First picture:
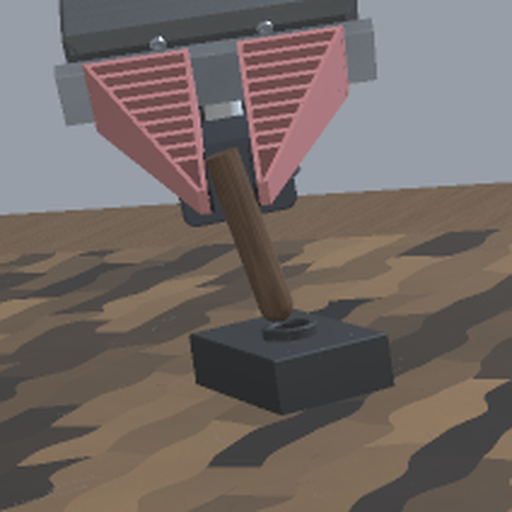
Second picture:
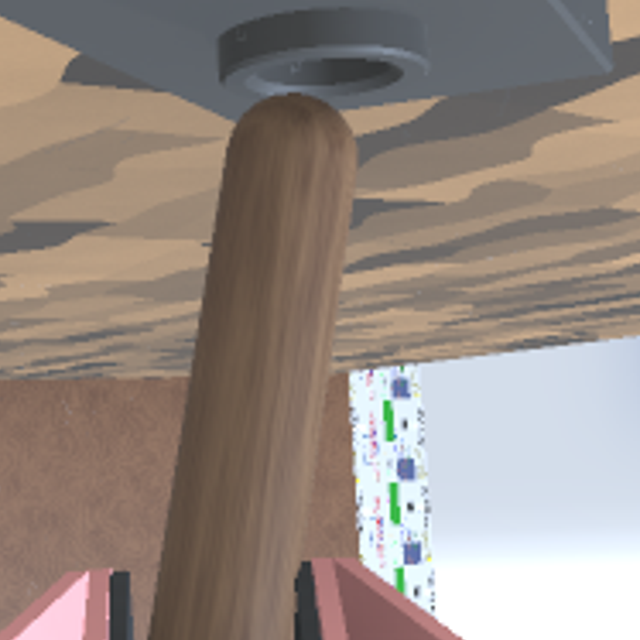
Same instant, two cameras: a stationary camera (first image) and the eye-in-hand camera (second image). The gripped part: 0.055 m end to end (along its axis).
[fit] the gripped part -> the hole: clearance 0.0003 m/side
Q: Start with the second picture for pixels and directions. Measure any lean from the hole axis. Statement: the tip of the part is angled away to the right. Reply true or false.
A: true
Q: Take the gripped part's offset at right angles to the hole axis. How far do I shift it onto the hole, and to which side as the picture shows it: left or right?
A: 1.9 mm to the right
